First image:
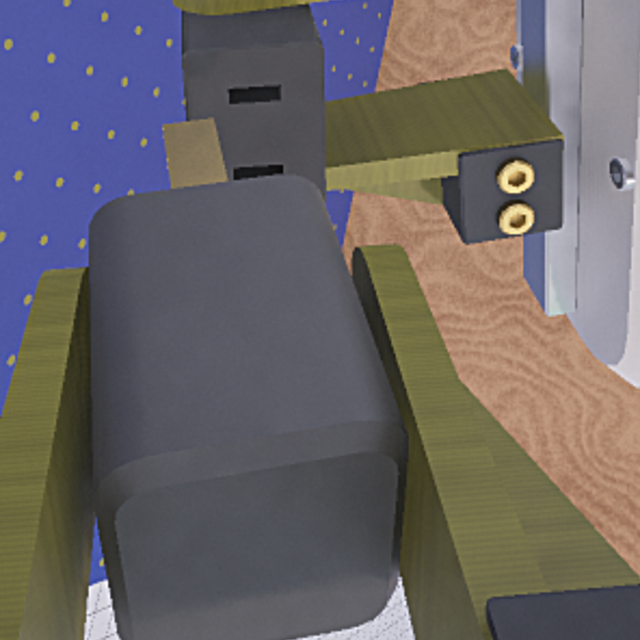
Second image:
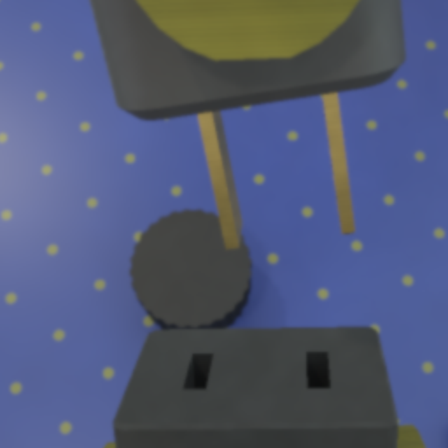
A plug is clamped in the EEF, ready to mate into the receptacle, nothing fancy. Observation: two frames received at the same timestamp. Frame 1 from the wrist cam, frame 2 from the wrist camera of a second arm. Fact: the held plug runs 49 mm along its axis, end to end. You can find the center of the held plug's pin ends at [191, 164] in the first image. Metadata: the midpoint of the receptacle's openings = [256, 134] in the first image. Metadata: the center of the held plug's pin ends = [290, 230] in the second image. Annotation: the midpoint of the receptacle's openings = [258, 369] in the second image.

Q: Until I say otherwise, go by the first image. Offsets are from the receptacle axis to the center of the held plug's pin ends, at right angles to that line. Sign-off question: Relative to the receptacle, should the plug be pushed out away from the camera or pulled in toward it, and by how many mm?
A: Out away from the camera, 3.9 mm

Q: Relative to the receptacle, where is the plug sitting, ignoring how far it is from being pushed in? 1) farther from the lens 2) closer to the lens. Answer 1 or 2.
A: 2

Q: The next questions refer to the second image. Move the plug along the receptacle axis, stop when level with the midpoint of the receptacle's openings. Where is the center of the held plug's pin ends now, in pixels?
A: [293, 328]

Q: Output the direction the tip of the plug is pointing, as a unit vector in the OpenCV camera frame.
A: [0.17, 0.90, 0.40]

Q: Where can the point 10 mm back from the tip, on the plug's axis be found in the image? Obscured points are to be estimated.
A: [276, 147]

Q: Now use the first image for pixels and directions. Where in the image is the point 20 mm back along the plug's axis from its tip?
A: [212, 286]

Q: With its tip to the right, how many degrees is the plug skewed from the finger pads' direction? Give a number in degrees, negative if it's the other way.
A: -6

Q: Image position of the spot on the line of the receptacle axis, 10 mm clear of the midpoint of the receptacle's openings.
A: [262, 174]

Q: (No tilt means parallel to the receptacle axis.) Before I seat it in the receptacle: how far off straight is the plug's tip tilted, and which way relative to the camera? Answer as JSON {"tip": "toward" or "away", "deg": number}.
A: {"tip": "toward", "deg": 7}

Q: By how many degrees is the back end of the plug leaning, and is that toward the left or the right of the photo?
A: 5°, toward the right.

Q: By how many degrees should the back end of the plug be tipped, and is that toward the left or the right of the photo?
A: 5°, toward the left.

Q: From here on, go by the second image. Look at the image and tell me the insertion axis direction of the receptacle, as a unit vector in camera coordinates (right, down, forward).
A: [0.04, 0.95, 0.32]

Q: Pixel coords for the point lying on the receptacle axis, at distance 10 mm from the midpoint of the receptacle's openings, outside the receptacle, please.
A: [253, 284]

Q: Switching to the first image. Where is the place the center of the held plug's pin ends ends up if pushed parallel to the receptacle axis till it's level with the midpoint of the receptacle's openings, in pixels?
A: [190, 115]

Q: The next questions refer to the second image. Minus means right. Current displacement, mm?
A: -4.1 mm
